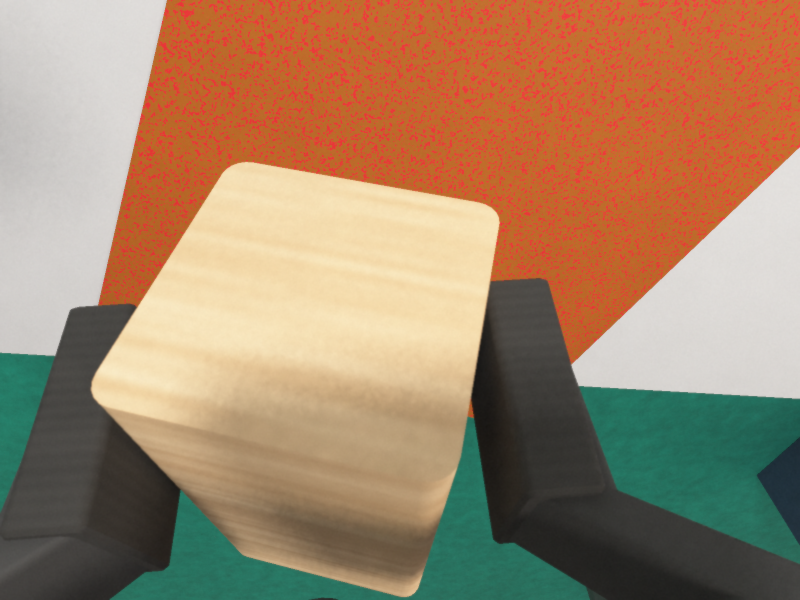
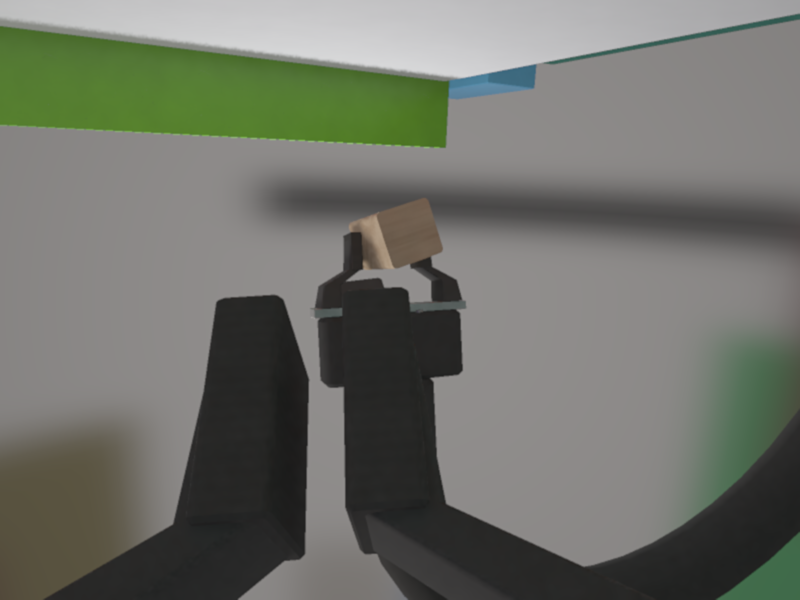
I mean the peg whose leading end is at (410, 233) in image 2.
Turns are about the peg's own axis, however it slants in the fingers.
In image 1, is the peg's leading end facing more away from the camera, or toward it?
Away

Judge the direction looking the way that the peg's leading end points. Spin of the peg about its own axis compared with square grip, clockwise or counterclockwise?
Clockwise

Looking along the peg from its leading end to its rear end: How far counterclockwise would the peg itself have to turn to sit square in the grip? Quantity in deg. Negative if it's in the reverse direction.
-17.0

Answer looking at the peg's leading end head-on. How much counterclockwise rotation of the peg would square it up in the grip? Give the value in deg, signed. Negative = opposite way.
-17.0
